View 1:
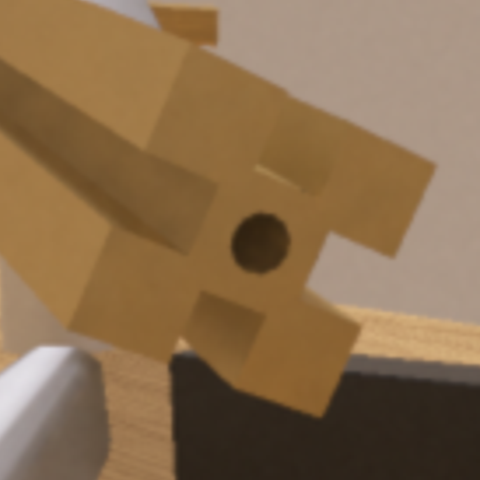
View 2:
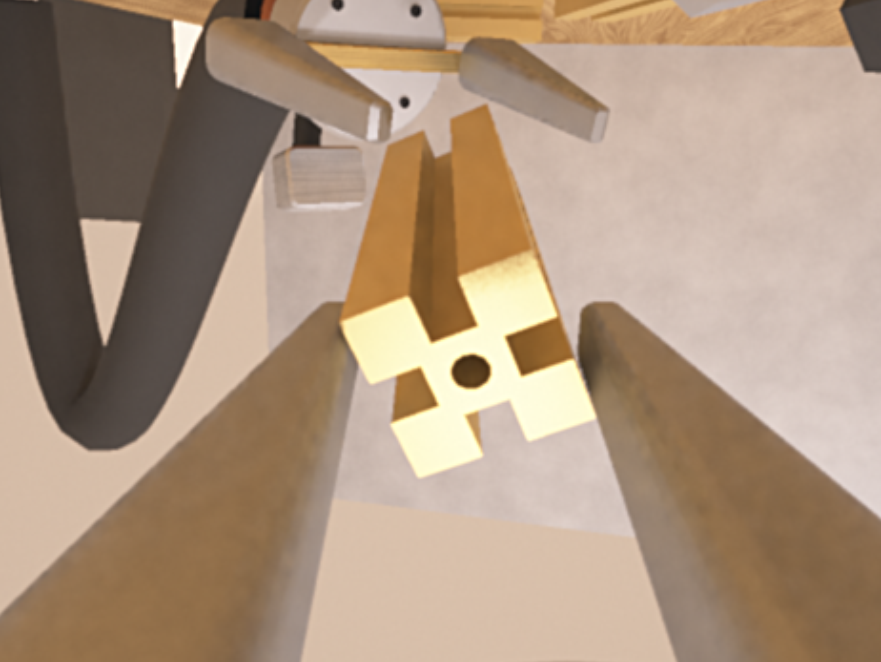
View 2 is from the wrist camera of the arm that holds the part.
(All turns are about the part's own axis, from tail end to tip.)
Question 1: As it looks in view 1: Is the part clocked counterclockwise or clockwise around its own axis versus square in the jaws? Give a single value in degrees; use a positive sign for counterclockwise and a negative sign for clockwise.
-22

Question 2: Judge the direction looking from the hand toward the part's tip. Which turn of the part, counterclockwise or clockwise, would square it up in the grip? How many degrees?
Clockwise, 22°

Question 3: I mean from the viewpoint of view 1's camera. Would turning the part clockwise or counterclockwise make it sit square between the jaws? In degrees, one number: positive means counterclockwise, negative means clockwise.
+22

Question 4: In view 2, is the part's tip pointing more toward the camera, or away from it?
Away
